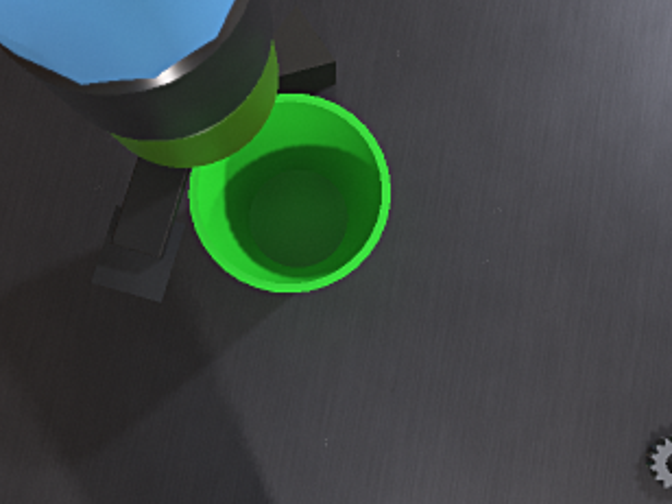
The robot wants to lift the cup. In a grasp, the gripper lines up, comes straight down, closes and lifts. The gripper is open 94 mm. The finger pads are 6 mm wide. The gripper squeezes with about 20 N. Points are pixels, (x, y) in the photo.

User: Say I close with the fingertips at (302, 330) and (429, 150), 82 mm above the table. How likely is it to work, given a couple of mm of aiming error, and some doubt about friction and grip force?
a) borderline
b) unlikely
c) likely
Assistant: b
